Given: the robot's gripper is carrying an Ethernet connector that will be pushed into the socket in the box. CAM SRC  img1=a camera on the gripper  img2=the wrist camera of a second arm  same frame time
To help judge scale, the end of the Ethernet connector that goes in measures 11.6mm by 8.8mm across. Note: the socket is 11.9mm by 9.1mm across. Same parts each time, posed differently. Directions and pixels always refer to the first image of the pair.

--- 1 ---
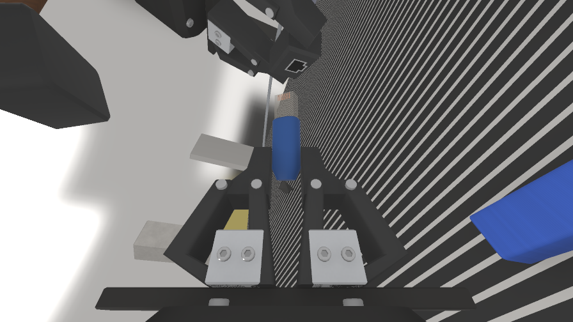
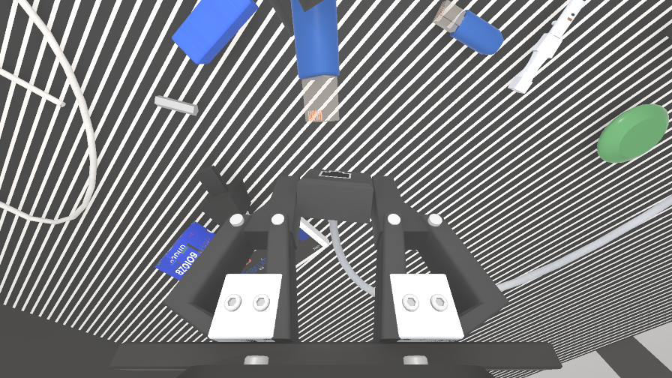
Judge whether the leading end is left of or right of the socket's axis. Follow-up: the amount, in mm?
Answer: Left, 5 mm

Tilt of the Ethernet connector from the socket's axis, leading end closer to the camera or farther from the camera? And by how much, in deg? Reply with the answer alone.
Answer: Farther, 7 deg

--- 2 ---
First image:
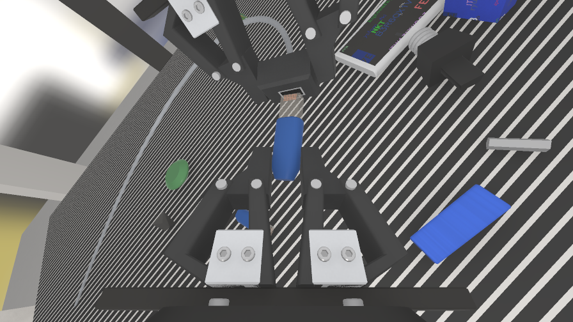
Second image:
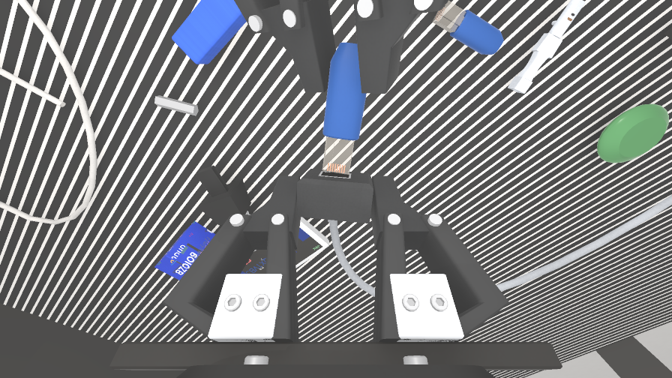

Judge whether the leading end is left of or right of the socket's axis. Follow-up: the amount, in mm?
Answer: 0 mm

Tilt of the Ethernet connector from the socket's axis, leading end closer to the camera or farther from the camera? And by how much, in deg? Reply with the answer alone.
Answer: Farther, 2 deg

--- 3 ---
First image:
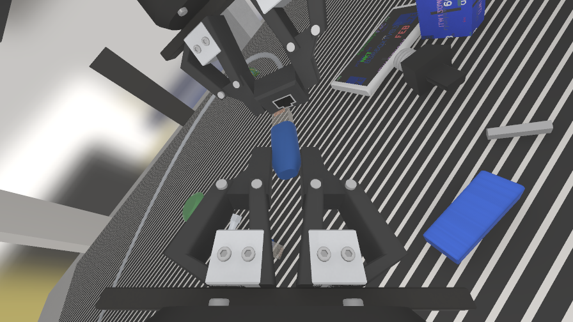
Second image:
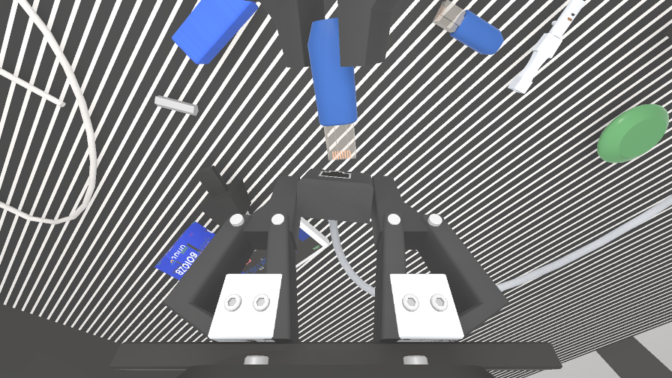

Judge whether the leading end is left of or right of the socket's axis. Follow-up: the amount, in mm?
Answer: Left, 2 mm

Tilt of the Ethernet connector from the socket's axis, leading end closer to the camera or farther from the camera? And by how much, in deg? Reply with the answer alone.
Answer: Farther, 15 deg
